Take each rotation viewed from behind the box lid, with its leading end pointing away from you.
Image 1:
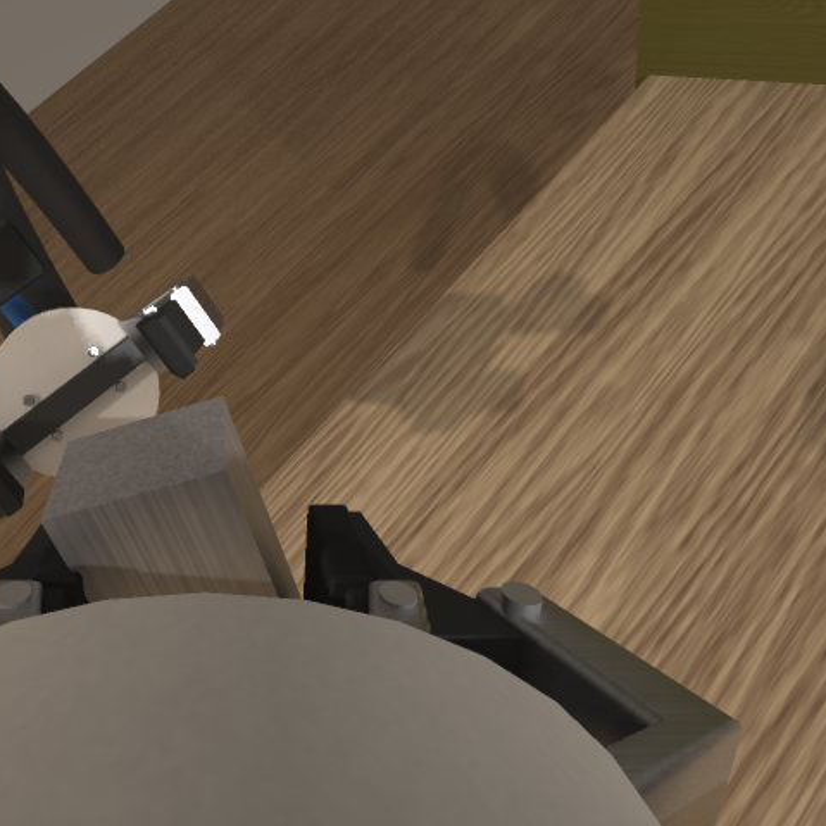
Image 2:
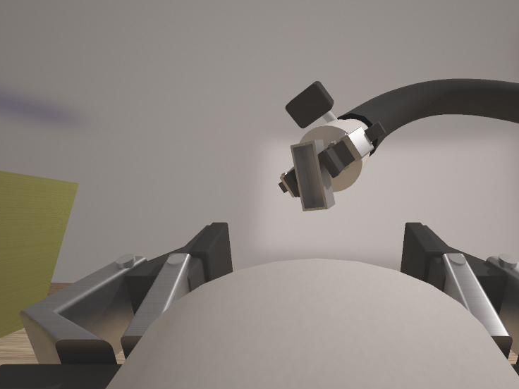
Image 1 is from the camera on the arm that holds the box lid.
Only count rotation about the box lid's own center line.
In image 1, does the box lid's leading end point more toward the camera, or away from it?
away
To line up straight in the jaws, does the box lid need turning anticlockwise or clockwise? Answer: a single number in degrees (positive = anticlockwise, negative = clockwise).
-19.1
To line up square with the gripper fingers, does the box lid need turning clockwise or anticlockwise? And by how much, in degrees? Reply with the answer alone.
clockwise, 19.1°
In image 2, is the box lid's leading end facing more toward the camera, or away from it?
toward
